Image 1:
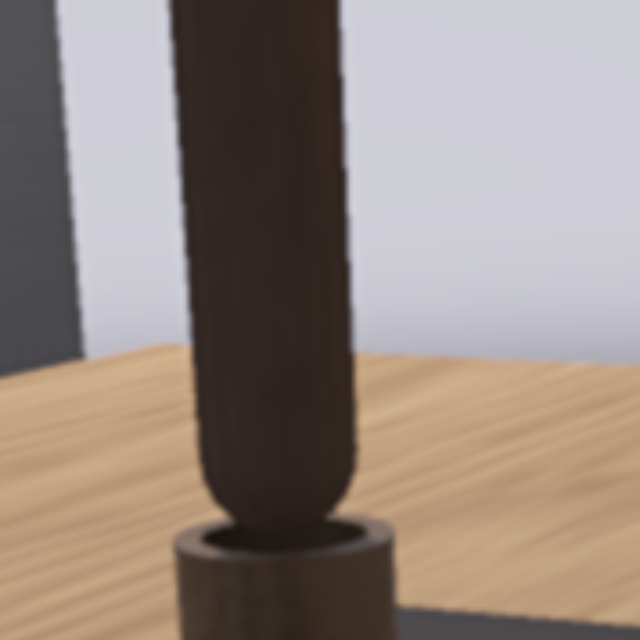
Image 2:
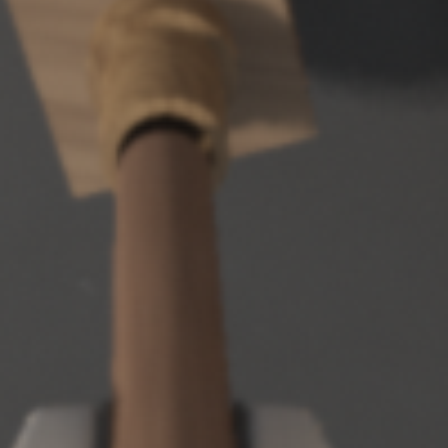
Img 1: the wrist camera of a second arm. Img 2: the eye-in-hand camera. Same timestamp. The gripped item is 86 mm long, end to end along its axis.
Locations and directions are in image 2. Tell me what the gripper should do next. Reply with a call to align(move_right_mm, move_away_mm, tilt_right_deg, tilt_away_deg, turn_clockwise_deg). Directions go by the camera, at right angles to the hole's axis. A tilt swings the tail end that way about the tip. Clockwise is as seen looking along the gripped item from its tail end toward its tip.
align(0.2, 0.0, 0, 0, 0)
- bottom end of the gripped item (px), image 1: (282, 531)
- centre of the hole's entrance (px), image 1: (283, 534)
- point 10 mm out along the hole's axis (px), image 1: (276, 382)
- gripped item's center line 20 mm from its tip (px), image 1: (265, 219)
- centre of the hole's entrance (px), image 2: (165, 158)
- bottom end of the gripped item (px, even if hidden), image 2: (163, 158)
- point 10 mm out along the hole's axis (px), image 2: (166, 197)
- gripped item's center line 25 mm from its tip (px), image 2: (167, 265)
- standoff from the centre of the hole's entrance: 0.2 mm
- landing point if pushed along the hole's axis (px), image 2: (163, 158)
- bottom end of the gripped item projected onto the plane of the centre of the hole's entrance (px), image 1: (282, 534)
